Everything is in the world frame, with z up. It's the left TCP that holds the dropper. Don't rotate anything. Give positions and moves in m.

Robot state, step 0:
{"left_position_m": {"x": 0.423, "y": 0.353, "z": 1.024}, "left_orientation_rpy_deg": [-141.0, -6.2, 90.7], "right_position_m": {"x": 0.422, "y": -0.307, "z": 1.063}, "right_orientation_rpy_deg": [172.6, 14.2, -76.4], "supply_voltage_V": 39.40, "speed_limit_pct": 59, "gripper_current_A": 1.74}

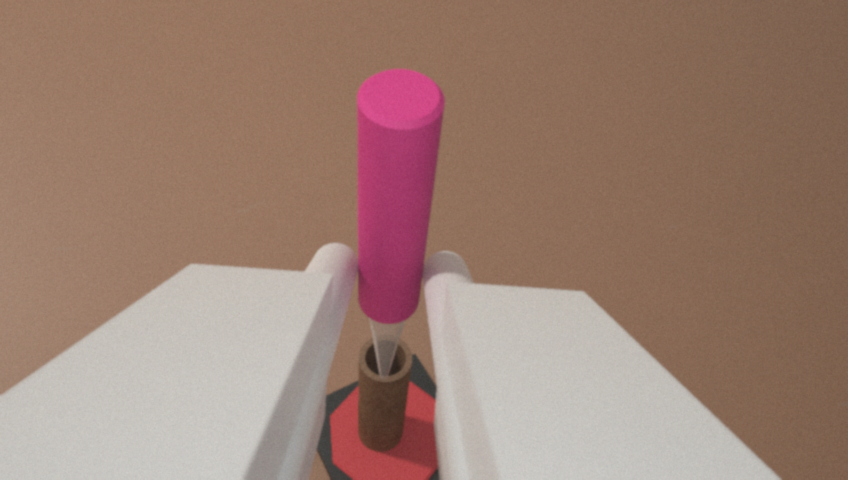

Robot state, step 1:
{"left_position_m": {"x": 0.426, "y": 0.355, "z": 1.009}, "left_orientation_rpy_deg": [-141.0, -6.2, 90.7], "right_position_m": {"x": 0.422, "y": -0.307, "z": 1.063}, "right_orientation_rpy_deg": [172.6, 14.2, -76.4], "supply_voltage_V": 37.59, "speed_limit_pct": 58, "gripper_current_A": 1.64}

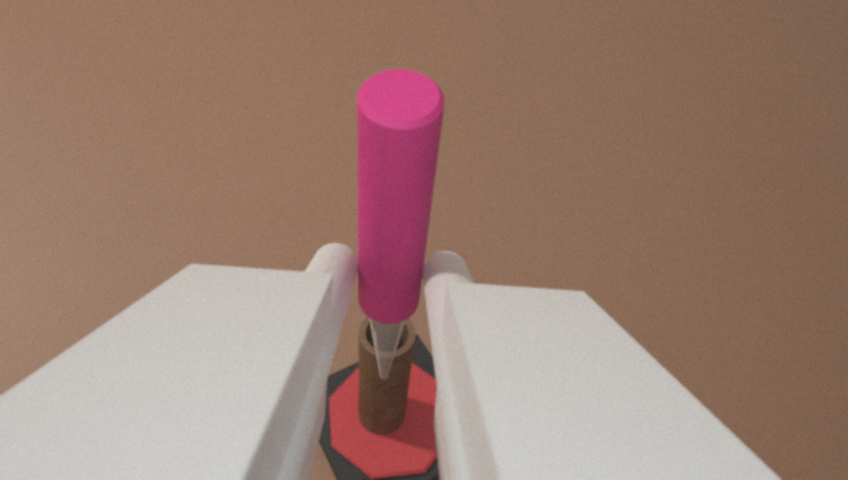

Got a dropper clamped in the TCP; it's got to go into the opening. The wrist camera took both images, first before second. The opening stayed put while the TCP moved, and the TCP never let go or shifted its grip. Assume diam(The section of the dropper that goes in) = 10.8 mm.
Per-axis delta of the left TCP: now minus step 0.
{"x": 0.003, "y": 0.002, "z": -0.015}
